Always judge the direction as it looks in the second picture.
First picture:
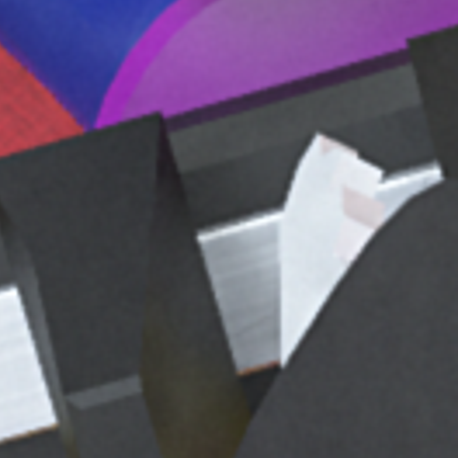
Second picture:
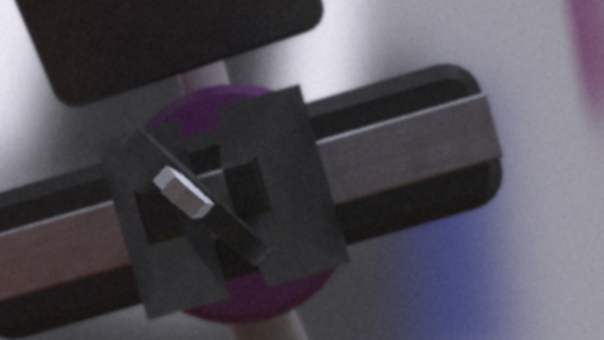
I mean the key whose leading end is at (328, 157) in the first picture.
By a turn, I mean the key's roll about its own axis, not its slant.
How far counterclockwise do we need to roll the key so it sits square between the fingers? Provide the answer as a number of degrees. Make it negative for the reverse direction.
-31

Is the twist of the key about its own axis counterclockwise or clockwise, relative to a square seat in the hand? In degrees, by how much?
31° counterclockwise
